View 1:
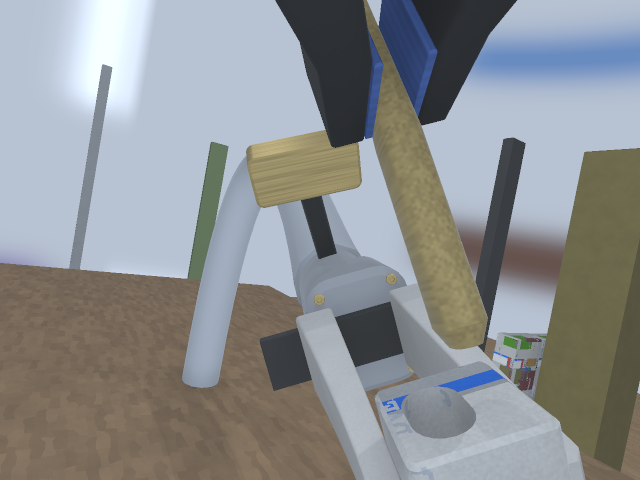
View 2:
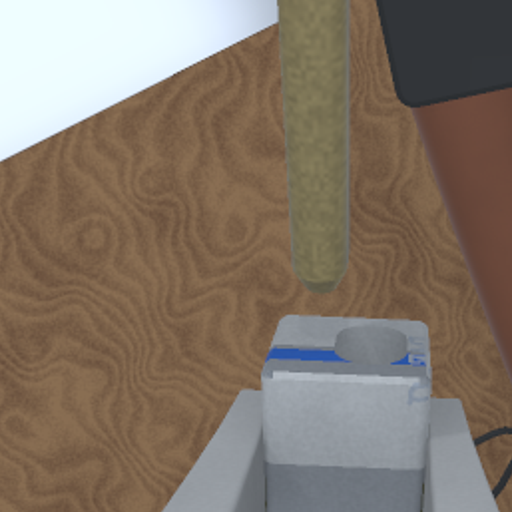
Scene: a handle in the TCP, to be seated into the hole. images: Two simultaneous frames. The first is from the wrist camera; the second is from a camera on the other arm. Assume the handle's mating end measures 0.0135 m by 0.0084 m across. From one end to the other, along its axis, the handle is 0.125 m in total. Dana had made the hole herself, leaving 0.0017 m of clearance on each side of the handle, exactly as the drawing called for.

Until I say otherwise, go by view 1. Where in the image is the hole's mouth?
(436, 409)
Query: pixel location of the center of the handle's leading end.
(465, 345)
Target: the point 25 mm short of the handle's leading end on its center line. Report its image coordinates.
(423, 218)
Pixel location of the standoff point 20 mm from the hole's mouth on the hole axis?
(412, 309)
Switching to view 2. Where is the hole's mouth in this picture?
(371, 344)
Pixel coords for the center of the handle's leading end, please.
(321, 278)
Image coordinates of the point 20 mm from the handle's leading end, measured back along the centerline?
(318, 160)
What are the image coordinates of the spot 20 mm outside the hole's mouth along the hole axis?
(375, 222)
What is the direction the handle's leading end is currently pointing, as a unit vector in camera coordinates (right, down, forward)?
[-0.04, 0.71, 0.71]
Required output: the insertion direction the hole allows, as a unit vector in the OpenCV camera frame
[-0.05, 0.88, 0.48]
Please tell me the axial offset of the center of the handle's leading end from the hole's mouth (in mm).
10.7
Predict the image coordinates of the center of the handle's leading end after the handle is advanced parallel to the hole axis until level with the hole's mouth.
(321, 341)
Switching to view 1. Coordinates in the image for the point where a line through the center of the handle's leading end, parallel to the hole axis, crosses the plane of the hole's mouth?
(477, 397)
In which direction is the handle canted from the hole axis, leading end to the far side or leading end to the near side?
near side
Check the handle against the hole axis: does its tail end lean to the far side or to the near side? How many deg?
16 deg to the far side
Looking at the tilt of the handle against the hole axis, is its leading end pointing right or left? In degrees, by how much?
5 deg right
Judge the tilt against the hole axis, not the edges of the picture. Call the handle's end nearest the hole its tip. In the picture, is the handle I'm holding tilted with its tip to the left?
No
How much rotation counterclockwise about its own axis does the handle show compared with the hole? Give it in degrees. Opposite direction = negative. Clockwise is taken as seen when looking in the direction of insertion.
0
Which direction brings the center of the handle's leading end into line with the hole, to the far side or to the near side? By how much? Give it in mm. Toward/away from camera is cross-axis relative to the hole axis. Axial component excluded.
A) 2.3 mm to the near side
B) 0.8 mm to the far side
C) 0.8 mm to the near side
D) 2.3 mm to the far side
A
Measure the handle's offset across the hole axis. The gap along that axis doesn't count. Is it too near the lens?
No
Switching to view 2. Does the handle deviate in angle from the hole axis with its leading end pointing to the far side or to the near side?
far side
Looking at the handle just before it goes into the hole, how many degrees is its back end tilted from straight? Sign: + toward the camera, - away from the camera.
+17°
